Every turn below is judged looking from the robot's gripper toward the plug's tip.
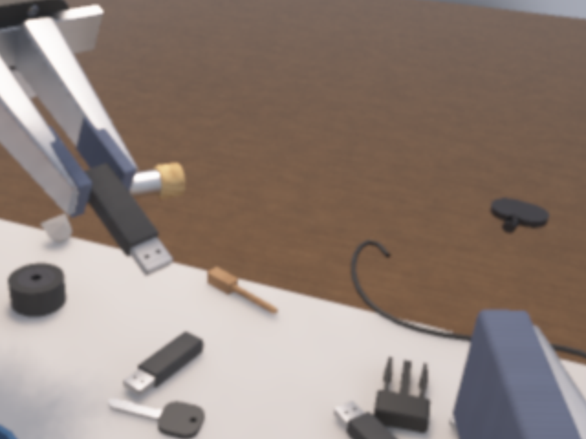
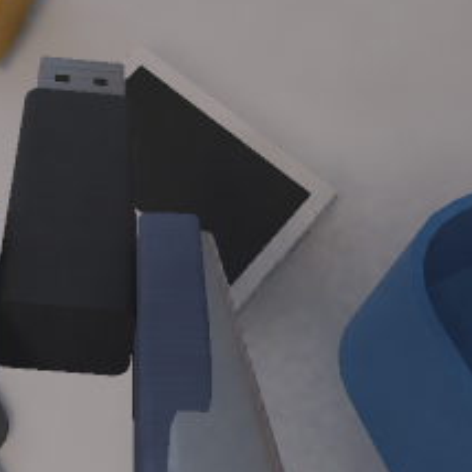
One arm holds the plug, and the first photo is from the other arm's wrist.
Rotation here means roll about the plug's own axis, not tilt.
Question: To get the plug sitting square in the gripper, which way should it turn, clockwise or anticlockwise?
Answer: anticlockwise
